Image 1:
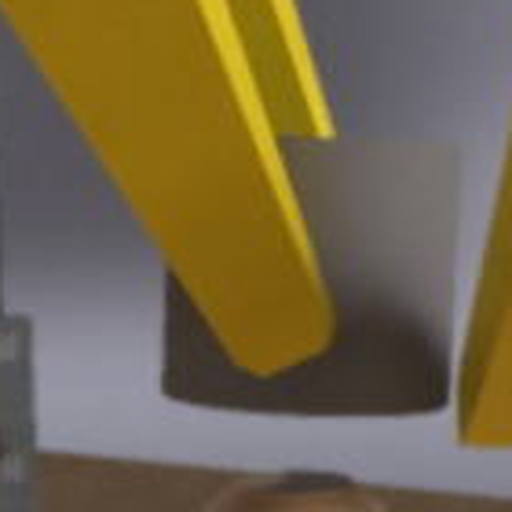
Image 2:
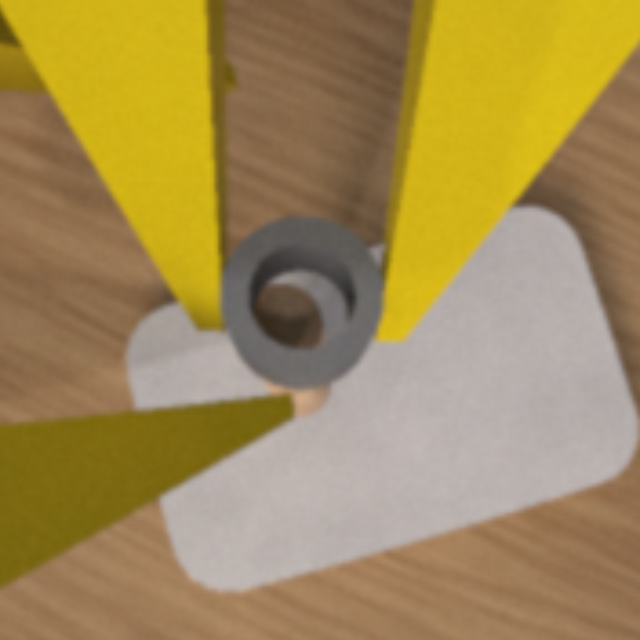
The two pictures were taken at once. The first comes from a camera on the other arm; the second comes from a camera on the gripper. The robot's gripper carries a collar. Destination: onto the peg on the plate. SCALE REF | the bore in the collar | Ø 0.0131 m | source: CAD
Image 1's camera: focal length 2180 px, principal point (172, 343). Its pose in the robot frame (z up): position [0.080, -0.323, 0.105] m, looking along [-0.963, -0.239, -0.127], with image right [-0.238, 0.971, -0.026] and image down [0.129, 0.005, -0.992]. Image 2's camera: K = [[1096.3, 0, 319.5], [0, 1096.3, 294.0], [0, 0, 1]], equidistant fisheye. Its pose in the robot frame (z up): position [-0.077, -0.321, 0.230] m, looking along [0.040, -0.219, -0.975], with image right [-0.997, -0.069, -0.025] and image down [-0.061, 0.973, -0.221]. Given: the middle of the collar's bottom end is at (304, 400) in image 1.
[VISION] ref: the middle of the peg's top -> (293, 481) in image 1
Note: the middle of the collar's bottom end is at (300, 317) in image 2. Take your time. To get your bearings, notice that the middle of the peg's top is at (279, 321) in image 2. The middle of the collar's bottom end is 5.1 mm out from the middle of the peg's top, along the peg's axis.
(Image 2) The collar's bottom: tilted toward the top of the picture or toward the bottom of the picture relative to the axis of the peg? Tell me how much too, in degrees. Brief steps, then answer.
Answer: Bottom at (300, 317)
10 mm back along its center line: (301, 306)
If it were straight, that would be at (297, 302)
The difference has a component of 4.2 px toward the bottom of the picture
At about 7.58 px/mm, that's 4.2 / 7.58 = 0.6 mm
Its upper end leans asin(0.6 / 10) = 3° that way, so its bottom points toward the top of the picture
So: Up, 3°
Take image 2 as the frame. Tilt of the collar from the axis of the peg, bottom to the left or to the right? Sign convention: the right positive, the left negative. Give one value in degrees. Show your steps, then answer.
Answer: Bottom at (300, 317)
10 mm back along its center line: (301, 306)
If it were straight, that would be at (297, 302)
The difference has a component of 4.0 px to the right
At about 7.75 px/mm, that's 4.0 / 7.75 = 0.5 mm
Its upper end leans asin(0.5 / 10) = 3° that way, so its bottom points to the left
So: -3
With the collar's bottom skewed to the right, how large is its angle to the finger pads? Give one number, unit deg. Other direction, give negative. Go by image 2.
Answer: 0
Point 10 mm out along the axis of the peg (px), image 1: (290, 336)
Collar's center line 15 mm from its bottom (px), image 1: (313, 184)
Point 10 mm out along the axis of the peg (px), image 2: (275, 306)
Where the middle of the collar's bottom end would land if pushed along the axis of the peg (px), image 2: (302, 325)
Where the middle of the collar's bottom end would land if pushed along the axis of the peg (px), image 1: (306, 472)
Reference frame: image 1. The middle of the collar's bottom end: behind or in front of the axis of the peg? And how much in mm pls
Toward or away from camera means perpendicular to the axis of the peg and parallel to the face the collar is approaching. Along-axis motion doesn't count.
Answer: Behind, 3.1 mm
